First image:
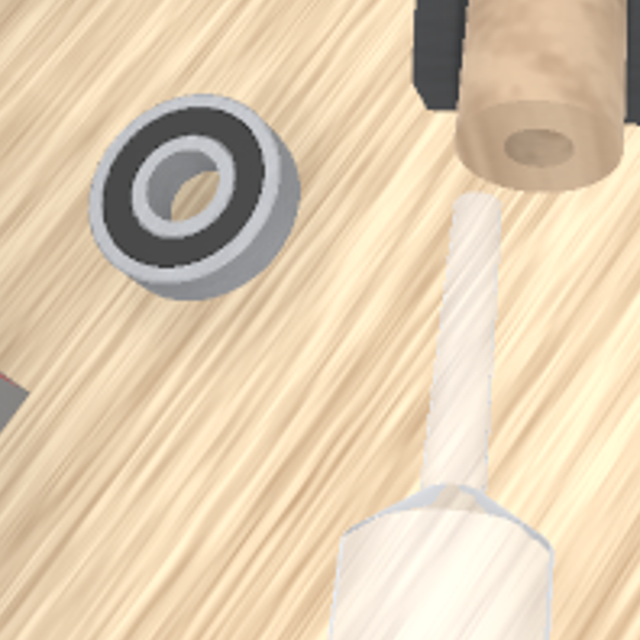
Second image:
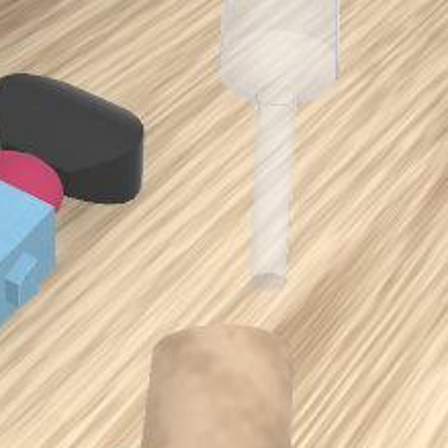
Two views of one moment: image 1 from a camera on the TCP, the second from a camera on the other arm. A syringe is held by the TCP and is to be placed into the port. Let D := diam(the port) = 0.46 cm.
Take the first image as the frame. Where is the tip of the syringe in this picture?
(478, 204)

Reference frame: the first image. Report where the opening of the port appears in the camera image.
(539, 148)

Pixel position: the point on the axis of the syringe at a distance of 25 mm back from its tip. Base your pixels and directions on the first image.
(441, 614)

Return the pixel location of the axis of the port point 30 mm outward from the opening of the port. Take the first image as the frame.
(508, 621)

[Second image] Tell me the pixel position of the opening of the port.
(223, 355)

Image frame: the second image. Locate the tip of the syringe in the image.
(268, 281)

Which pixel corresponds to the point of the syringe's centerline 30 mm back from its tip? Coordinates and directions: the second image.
(281, 2)

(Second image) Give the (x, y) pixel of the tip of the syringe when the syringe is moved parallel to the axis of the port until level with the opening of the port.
(265, 344)

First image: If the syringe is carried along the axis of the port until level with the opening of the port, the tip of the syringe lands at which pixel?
(484, 133)

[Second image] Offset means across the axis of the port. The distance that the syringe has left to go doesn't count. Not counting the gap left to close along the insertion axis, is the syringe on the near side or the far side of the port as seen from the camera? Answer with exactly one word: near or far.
near

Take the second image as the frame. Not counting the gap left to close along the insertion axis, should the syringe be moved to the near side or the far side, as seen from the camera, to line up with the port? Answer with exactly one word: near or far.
far
